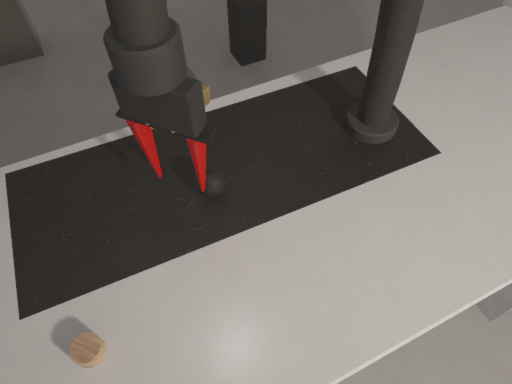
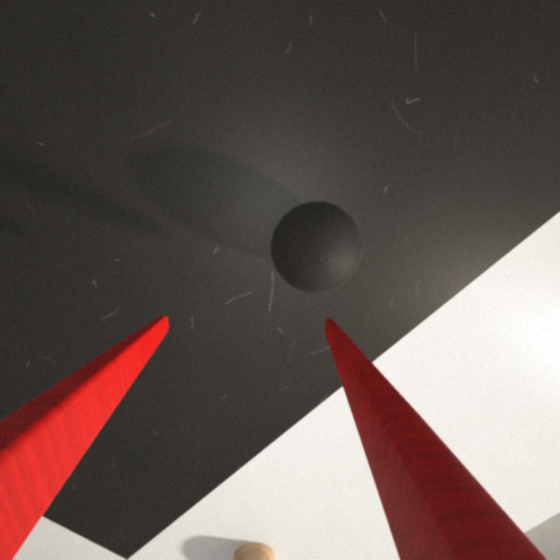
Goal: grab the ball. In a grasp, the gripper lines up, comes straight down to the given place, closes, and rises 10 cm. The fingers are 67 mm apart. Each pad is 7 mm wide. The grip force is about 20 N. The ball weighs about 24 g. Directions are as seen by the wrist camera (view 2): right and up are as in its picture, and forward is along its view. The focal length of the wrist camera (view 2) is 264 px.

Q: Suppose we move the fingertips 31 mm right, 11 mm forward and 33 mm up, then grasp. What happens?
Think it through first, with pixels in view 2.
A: Open fingertips: (244, 247) and (385, 250)
Their height above the table: 22 mm
Way in: clear.
The fingers overlap it by 21 mm from their tips.
Width at the pads: 42 mm
Once gripped, the pads press on it head-on.
Weight: about 24 g
Center of mass: (315, 248), 1 mm horizontally from the middle of where it's gripped
The pads can hold that.
Answer: It's held firmly, and lifts cleanly.

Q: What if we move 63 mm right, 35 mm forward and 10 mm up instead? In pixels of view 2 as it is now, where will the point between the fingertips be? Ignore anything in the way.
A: (367, 294)

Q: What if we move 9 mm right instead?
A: (269, 323)

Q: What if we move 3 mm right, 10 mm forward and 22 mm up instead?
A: (256, 271)

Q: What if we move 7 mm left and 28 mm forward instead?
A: (239, 315)

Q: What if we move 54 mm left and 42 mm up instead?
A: (122, 225)

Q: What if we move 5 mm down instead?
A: (247, 334)
